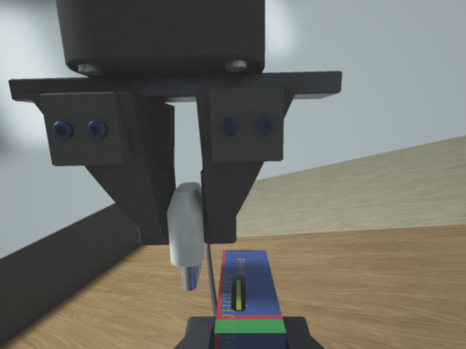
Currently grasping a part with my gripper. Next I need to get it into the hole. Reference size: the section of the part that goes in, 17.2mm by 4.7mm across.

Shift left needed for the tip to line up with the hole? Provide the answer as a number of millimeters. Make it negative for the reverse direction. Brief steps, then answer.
Tip at [193, 275], hole at [238, 291]
Gap along the axis ≈ 0.6 mm
Pushed straight in, it lands at [193, 276]
Its miss has a component of 44.9 px left
Scale that way ≈ 2.9 px/mm
Offset = 44.9 / 2.9 = 15.5 mm
So: -15.5
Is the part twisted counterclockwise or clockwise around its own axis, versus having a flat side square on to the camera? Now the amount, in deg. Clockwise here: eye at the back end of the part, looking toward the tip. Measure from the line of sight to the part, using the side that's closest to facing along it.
clockwise, 12°
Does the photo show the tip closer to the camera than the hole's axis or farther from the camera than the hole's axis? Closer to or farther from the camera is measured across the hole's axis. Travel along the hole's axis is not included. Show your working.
Tip at [193, 275], hole at [238, 291]
Gap along the axis ≈ 0.6 mm
Pushed straight in, it lands at [193, 276]
Its miss has a component of 17.5 px farther from the camera
Scale that way ≈ 1.87 px/mm
Offset = 17.5 / 1.87 = 9.4 mm
So: farther
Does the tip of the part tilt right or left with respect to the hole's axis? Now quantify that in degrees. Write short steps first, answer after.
Tip at [193, 275]
30 mm back along its center line: [188, 195]
If it were straight, that would be at [190, 195]
The difference has a component of 2.1 px left
At about 3.0 px/mm, that's 2.1 / 3.0 = 0.7 mm
Its back end leans asin(0.7 / 30) = 1° that way, so its tip points right
So: right, 1°
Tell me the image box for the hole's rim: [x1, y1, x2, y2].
[230, 275, 246, 311]
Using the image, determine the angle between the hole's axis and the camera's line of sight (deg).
52°
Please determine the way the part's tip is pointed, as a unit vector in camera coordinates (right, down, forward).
[0.02, 0.98, 0.20]
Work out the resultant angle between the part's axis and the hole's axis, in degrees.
1°
